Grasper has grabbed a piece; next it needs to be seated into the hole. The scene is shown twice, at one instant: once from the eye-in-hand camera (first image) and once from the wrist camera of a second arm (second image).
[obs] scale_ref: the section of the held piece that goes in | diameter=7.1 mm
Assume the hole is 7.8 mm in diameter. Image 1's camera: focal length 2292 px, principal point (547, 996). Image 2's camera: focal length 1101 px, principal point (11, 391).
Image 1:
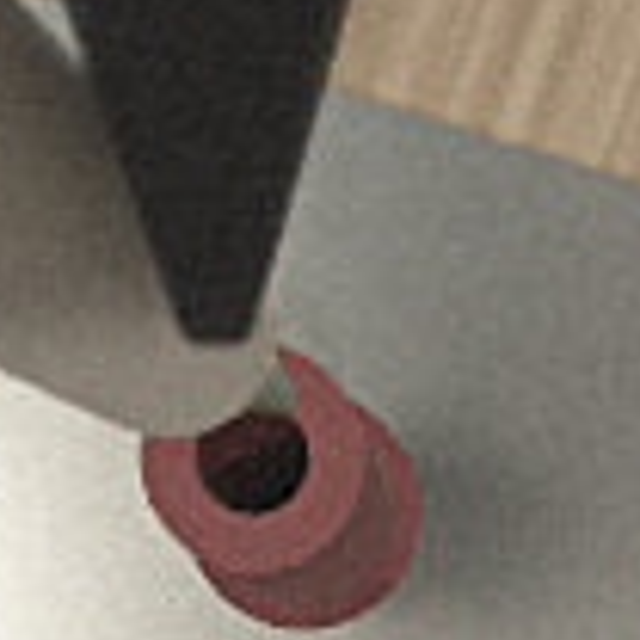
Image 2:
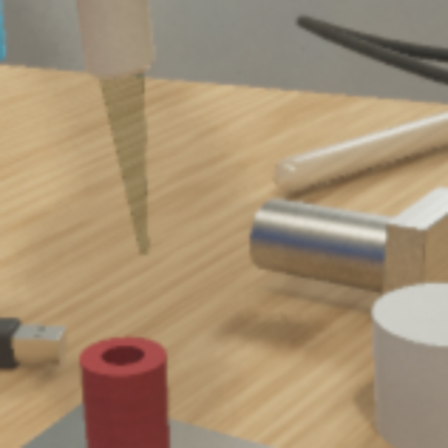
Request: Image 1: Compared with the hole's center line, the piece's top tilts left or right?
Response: left
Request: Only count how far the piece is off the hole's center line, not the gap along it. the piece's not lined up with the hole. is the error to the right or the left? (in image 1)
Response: to the right
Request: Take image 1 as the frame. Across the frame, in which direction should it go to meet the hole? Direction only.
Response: left
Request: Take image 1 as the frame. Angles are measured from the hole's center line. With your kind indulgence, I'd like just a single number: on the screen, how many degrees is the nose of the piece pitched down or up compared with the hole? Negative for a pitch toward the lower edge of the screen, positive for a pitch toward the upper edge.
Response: +2°
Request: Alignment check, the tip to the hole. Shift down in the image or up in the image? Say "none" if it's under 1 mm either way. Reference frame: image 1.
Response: none
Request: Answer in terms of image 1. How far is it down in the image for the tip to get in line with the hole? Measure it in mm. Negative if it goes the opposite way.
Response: 0
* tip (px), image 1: (288, 405)
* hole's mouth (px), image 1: (251, 457)
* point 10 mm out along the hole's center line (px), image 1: (231, 435)
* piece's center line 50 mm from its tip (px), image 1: (49, 236)
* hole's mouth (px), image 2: (122, 355)
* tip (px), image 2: (144, 254)
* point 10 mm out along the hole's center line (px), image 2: (119, 303)
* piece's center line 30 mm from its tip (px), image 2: (121, 73)
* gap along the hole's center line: 19 mm
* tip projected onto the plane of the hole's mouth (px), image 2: (148, 356)
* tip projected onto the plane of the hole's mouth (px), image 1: (320, 449)
